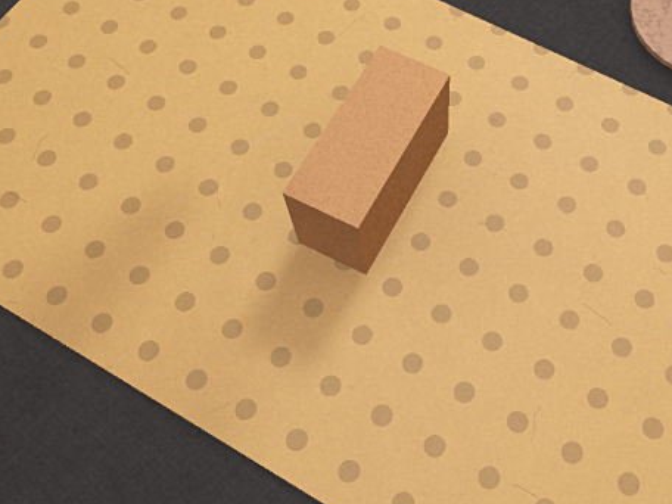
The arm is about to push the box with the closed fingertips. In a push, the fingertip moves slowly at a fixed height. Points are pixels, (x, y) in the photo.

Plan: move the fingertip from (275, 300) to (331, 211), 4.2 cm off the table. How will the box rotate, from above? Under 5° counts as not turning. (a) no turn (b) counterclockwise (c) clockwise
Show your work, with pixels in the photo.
In the photo, it goes mostly up.
The center of mass is at (373, 160). Projected to the push's height, it's at (371, 147).
The push's line passes through the center of mass.
Pushing up, through the center of mass, slides it with almost no turn.
Answer: a
